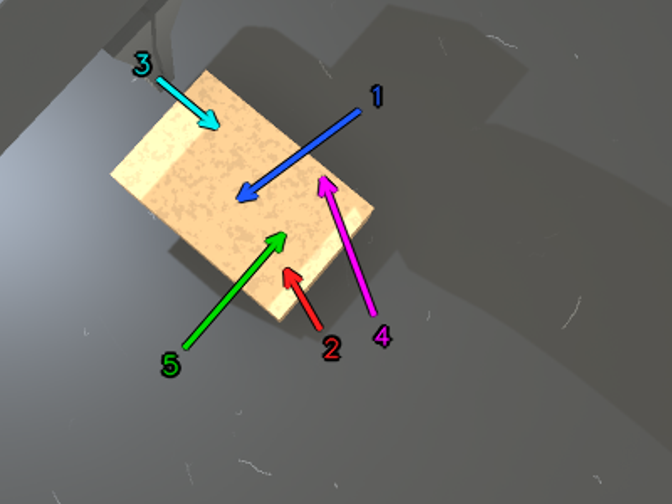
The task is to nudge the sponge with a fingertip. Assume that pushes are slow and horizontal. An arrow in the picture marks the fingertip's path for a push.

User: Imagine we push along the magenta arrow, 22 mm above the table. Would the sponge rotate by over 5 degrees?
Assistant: Yes.
